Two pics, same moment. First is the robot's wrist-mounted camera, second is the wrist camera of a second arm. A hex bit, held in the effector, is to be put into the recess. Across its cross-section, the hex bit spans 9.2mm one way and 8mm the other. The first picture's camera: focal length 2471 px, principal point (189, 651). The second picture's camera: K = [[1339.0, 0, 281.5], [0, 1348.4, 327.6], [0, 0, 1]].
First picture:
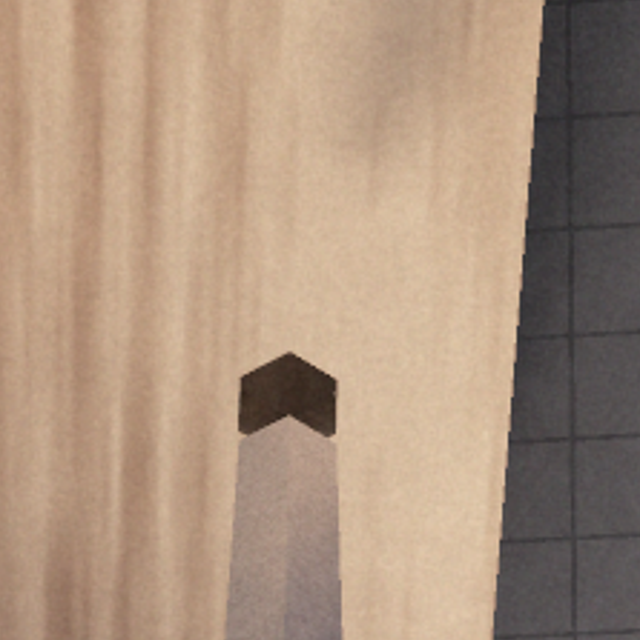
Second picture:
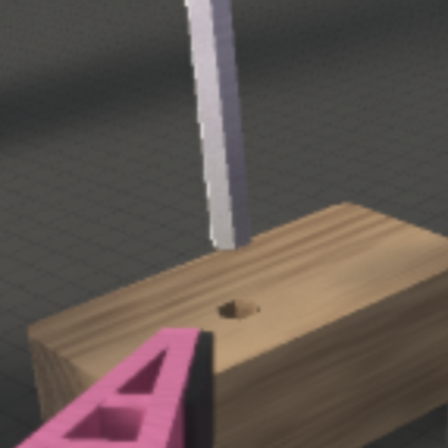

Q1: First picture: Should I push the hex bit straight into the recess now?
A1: Yes. It's lined up and straight, so slide it straight in.
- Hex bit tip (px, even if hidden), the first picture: (286, 465)
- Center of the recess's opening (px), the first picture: (287, 405)
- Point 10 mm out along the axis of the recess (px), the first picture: (287, 445)
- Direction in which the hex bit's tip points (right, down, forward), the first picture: [0.04, -0.42, 0.90]
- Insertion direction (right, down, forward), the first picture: [0.04, -0.43, 0.90]
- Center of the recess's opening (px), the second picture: (238, 309)
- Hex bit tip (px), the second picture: (232, 243)
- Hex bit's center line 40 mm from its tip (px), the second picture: (213, 57)
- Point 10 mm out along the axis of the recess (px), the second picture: (233, 267)
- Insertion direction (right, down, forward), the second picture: [0.08, 0.89, 0.45]
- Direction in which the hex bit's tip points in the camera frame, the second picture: [0.08, 0.89, 0.45]
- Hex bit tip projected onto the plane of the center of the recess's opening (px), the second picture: (238, 309)
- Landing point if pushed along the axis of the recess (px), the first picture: (288, 403)
